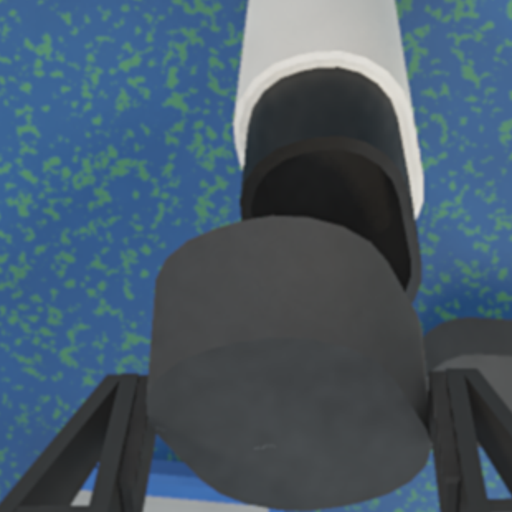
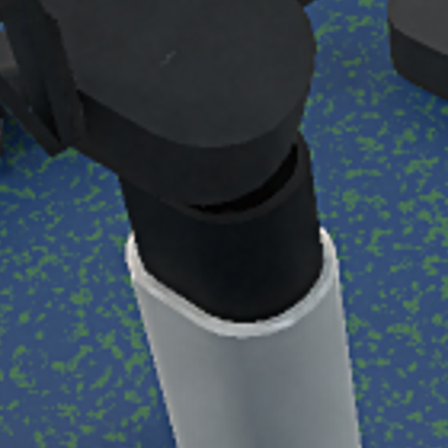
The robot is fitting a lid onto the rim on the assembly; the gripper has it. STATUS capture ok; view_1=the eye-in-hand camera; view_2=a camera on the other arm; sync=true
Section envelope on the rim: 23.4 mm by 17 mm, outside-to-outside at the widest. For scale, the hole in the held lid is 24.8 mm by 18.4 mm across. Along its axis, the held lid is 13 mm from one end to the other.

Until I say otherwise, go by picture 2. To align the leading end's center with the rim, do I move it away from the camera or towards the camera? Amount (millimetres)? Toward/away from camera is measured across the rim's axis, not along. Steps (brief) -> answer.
Picture 2: leading end at [168, 94], rim at [210, 150]
Picture 1: leading end at [291, 314], rim at [332, 242]
Let g be the gap along the axis, d the offset away from picture 2's camera, and s the offset to the right in picture 2
s ≈ -3.2 mm
In picture 2 it looks 6.6 mm out along the axis: 0.69 g + 0.72 d + 0.01 s = 6.6
In picture 1 it looks 6.6 mm out along the axis: 0.49 g - 0.77 d + 0.41 s = 6.6
Solving: g = 12.2 mm, d = -2.5 mm
Answer: Away, 2.5 mm
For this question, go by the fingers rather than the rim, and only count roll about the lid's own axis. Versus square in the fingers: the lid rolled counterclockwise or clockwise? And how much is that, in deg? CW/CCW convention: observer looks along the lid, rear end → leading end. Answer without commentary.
Counterclockwise, 21°
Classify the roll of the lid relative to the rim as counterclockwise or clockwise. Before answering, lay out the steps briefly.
Across its leading end, its midline runs from [55, 28] to [283, 162]
Matched to the rim, that would run from [71, 12] to [268, 179]
So it's rolled about 11° counterclockwise
Answer: Counterclockwise
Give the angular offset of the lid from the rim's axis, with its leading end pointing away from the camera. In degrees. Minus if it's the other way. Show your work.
Leading end at [168, 94]
10 mm back along its center line: [173, 45]
If it were straight, that would be at [152, 25]
The difference has a component of 20.0 px towards the camera
At about 6.66 px/mm, that's 20.0 / 6.66 = 3.0 mm
Its rear end leans asin(3.0 / 10) = 17° that way, so its leading end points away from the camera
Answer: 17
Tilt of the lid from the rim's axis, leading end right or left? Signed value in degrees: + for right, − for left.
-9
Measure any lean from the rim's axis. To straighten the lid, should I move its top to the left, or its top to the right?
Top to the left
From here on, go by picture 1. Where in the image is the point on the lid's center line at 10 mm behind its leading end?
[292, 404]
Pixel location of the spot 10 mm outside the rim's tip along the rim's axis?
[333, 294]
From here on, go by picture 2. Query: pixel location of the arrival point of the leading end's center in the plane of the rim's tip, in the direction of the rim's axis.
[185, 172]
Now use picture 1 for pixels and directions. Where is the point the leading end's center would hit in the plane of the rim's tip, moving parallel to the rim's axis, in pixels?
[293, 249]
